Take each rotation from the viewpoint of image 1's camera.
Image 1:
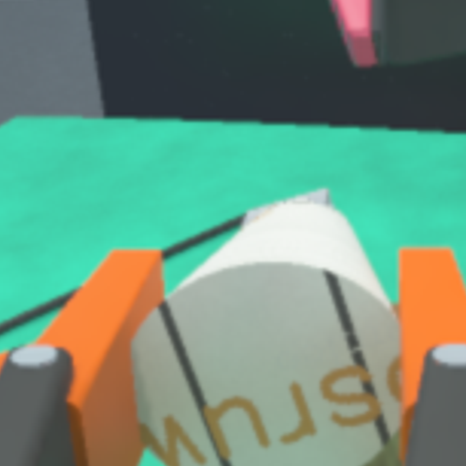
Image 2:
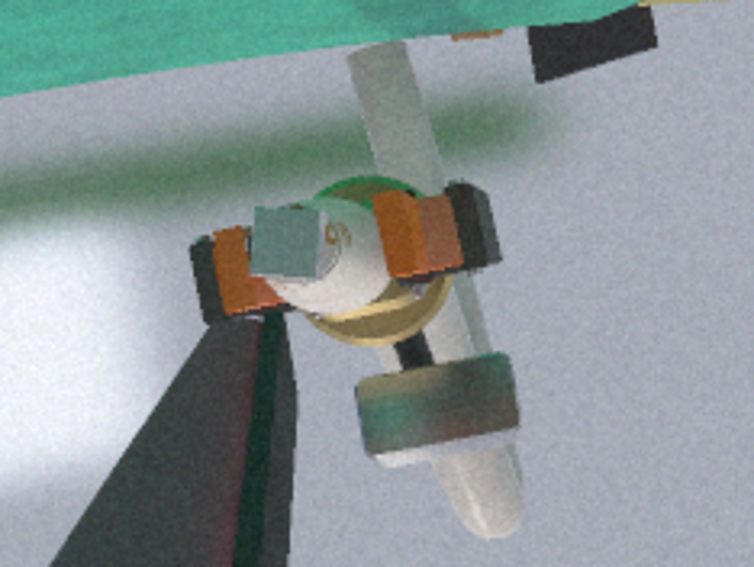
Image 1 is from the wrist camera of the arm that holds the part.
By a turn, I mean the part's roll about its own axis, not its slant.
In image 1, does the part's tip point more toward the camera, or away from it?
away

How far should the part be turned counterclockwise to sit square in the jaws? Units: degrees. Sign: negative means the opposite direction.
-16.2

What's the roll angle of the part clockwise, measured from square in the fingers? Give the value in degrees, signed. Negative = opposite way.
-16.2
